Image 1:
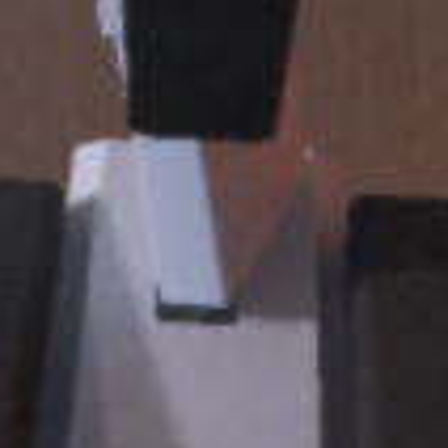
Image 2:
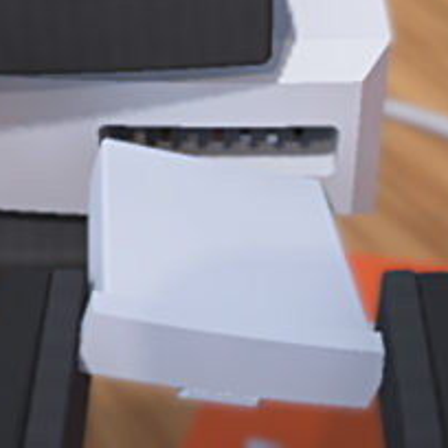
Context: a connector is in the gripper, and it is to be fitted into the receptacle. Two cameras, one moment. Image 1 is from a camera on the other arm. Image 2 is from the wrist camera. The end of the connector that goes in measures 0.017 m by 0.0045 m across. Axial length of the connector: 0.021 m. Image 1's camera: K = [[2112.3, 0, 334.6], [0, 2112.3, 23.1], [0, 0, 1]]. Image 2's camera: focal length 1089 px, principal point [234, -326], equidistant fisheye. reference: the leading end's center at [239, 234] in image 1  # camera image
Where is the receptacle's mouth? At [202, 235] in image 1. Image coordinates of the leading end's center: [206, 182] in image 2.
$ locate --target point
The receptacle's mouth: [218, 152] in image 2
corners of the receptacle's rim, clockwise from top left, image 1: [167, 154], [245, 157], [241, 326], [154, 322]
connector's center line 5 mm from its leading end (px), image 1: [228, 166]
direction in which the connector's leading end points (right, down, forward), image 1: [0.11, 0.90, 0.42]
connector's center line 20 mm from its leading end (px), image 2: [235, 358]
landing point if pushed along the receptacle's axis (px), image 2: [206, 173]
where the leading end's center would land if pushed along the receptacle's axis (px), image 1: [238, 246]
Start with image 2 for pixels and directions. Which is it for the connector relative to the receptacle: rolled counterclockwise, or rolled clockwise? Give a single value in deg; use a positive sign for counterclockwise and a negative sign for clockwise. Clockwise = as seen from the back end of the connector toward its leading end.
-17
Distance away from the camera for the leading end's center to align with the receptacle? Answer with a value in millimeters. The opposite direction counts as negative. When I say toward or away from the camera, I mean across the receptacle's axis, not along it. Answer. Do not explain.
-2.4
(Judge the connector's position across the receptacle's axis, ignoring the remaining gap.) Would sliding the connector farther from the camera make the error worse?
Yes
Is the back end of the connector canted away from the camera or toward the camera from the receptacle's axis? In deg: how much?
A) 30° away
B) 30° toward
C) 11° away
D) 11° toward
D
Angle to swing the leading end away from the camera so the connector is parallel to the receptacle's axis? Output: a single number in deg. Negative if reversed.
-11
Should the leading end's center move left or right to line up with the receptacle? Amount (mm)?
right, 0.9 mm
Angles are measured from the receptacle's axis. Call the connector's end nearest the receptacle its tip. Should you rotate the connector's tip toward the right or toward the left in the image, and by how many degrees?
Toward the right, 6°
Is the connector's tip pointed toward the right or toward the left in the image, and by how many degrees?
Toward the left, 6°
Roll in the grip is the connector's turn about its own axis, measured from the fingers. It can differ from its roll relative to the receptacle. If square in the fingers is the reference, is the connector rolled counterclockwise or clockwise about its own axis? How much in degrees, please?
clockwise, 17°
